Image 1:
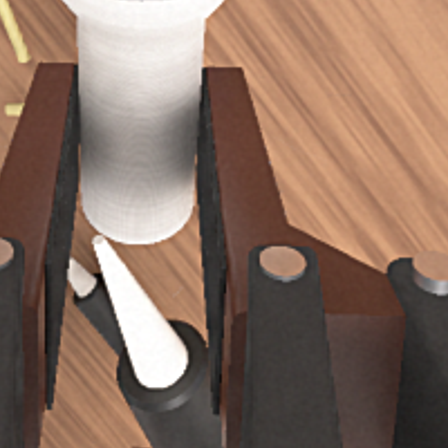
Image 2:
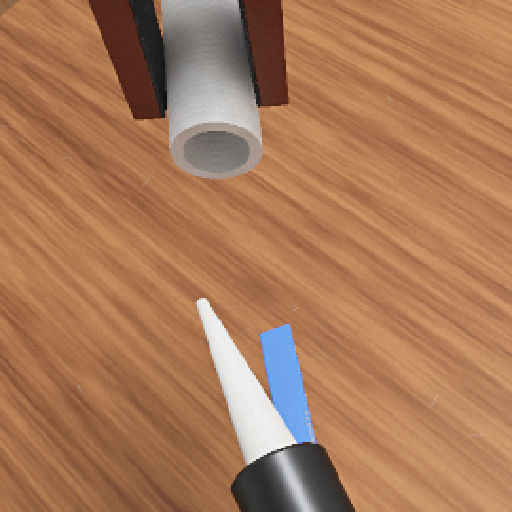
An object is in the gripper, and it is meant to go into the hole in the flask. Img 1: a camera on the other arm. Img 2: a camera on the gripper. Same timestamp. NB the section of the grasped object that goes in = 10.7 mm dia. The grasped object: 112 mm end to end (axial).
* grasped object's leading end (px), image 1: x=98, y=239
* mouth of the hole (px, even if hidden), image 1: x=137, y=196
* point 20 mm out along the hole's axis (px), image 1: x=135, y=278
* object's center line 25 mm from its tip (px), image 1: x=142, y=325
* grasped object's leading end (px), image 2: x=201, y=301
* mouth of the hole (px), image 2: x=216, y=152
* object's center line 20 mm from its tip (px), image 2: x=241, y=388
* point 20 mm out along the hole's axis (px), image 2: x=223, y=246
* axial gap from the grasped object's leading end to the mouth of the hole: 25 mm
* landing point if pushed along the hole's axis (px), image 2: x=193, y=188
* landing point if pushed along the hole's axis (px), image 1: x=97, y=140

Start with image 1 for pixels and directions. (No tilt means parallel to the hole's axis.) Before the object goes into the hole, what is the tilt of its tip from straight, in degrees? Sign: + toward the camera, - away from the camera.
-2°

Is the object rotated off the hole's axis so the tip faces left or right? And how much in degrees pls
19° left

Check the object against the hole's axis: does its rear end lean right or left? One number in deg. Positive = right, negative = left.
19

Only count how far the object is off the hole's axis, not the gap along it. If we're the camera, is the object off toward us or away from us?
away from us

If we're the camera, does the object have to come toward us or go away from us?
toward us
